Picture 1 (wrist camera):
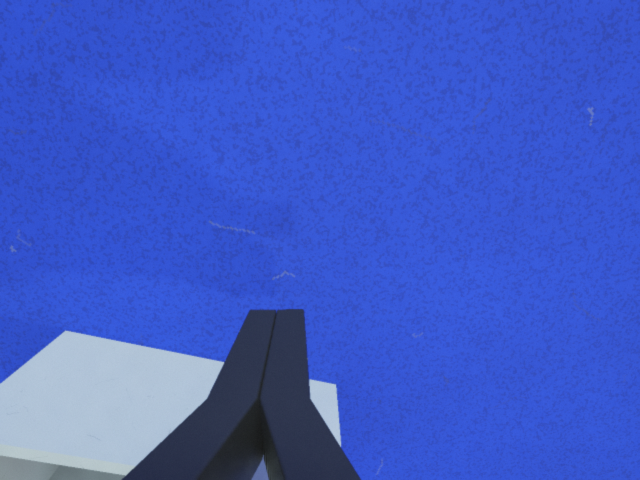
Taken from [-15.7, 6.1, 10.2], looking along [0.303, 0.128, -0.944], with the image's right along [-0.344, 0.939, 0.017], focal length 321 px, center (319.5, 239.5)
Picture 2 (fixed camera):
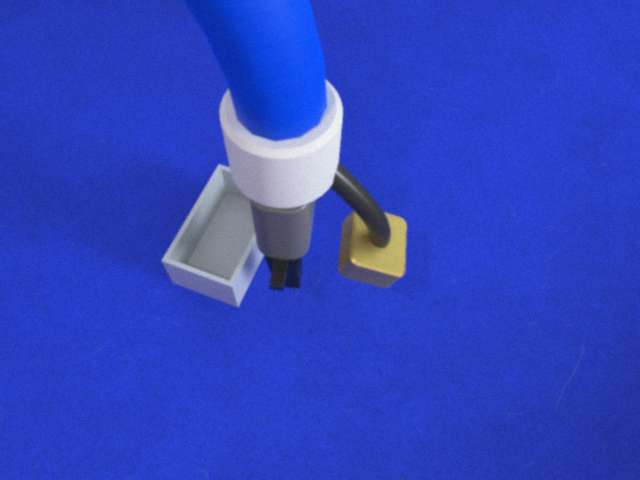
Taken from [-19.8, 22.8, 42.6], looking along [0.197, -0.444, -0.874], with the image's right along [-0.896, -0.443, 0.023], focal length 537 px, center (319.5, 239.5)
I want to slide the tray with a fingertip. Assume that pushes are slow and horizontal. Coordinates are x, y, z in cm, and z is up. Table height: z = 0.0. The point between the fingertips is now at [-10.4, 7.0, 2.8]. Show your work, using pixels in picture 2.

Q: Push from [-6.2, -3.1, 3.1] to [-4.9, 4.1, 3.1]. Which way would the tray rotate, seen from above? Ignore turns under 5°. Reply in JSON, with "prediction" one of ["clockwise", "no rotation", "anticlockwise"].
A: Center of mass: [229, 236]
Path: [301, 168] to [250, 224]
Looking along the push, its line passes 1.3 cm left of the center of mass.
Pushing on the left turns it clockwise.
Answer: {"prediction": "clockwise"}
